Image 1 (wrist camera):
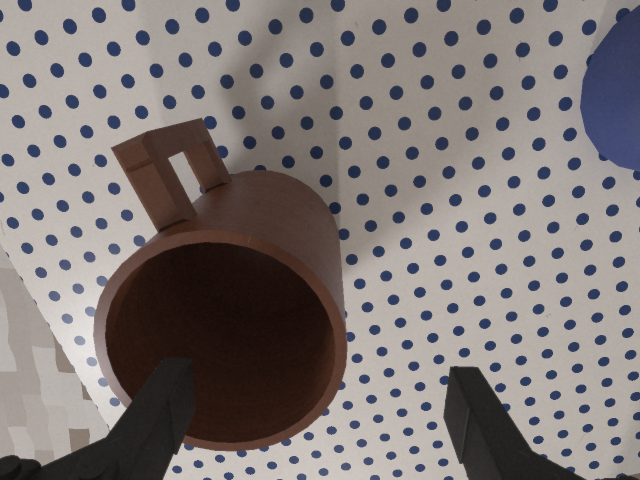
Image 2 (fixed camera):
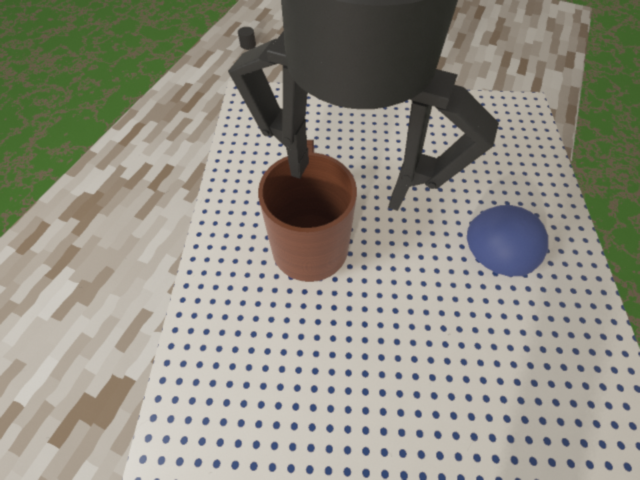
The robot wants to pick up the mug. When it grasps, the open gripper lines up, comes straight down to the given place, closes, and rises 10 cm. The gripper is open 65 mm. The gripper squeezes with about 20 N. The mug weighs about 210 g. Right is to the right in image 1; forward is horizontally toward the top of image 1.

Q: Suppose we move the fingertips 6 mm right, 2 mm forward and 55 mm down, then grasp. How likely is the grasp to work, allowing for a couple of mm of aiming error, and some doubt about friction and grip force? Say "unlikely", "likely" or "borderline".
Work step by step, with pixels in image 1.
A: Open fingertips: [251, 287] and [426, 292]
Their height above the table: 56 mm
Way in: clear.
The fingers overlap it by 36 mm from their tips.
Width at the pads: 5 mm
Once gripped, the pads press on it about 10° from head-on.
Weight: about 210 g
Center of mass: [243, 266], 38 mm horizontally from the middle of where it's gripped
The pads can hold that.
Answer: likely

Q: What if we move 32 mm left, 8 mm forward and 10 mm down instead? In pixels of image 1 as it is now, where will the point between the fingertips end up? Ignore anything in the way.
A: [202, 340]

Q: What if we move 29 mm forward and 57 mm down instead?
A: [321, 217]
